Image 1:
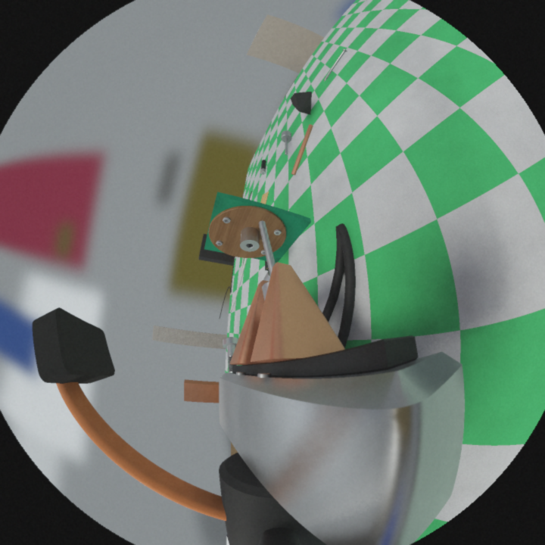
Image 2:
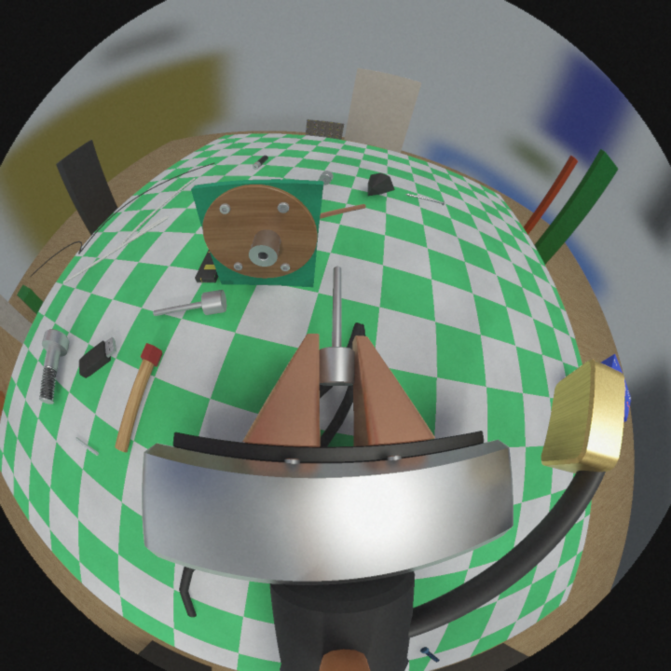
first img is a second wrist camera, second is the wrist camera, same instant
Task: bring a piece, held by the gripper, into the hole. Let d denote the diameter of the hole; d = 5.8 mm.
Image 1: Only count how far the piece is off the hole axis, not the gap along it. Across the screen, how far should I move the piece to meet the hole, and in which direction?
8.6 mm to the left
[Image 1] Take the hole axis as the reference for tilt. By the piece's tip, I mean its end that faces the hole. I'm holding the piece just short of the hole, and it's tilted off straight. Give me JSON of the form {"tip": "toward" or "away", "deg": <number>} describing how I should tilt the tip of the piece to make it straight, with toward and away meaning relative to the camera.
{"tip": "away", "deg": 4}
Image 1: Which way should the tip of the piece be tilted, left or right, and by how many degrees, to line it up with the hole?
Right, 10 degrees
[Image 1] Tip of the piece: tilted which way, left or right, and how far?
10° to the left
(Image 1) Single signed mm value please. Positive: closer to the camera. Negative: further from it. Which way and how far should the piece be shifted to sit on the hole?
-40.7
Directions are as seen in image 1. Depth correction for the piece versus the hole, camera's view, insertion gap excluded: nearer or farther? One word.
farther
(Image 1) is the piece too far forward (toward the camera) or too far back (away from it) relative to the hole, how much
too far forward, 40.7 mm
